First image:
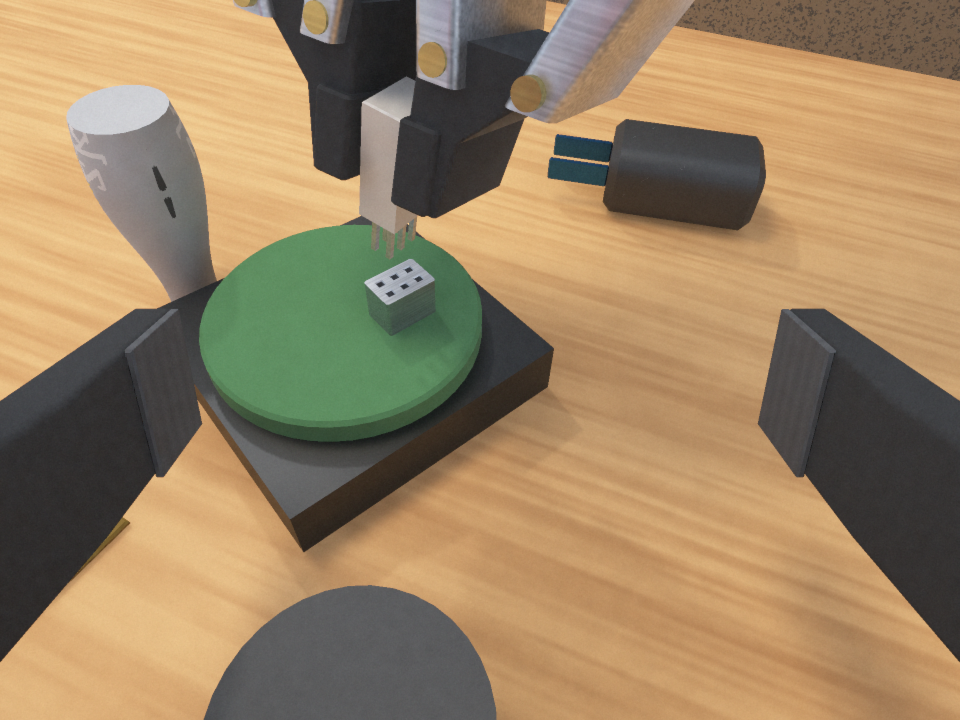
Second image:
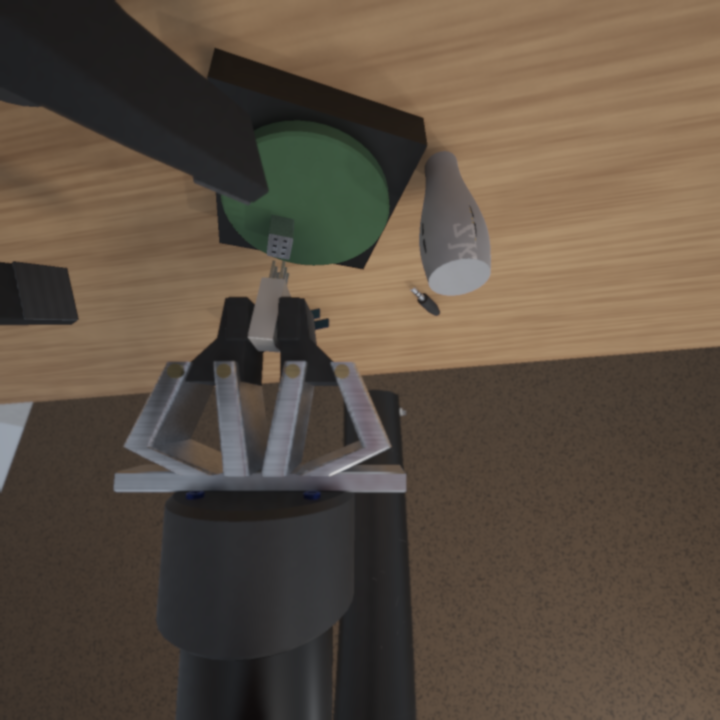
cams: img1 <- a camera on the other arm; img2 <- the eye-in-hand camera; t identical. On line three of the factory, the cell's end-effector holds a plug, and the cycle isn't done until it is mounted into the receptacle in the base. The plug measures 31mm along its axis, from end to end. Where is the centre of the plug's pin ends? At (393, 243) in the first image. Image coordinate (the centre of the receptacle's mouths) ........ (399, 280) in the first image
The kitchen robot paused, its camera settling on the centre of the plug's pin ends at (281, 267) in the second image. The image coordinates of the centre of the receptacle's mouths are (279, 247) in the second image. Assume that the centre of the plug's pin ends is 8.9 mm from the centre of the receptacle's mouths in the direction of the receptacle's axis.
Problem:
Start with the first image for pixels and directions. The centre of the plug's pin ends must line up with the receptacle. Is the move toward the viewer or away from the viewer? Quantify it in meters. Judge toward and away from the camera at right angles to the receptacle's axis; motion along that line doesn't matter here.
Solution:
0.0011 m toward
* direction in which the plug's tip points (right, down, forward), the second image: [0.10, -0.93, 0.34]
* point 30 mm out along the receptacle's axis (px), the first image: (387, 150)
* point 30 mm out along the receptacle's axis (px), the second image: (273, 317)
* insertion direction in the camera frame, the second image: [-0.02, -0.92, 0.39]
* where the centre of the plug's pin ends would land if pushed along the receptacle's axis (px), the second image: (282, 248)
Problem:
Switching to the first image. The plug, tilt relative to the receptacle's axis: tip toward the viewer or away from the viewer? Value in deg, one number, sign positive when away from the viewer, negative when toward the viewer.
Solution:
2
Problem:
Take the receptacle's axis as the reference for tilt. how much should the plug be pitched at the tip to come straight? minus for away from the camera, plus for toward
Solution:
+2°
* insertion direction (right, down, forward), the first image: [-0.02, 0.65, 0.76]
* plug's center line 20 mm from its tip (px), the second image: (270, 316)
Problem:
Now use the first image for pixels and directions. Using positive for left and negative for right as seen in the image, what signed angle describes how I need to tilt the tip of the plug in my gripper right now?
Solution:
-8°
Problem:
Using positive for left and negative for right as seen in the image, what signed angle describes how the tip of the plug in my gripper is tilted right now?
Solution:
8°
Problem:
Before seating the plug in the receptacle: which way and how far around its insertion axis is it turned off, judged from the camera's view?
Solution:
counterclockwise 18°
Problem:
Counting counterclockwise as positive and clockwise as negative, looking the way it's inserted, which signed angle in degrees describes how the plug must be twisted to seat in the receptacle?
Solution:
-18°
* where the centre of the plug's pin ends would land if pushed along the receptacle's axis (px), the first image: (396, 277)
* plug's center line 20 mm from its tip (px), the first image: (400, 155)
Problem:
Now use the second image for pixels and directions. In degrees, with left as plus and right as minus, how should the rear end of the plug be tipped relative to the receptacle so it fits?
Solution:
-6°
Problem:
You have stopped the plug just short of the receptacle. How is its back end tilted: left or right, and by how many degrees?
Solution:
Left, 6°
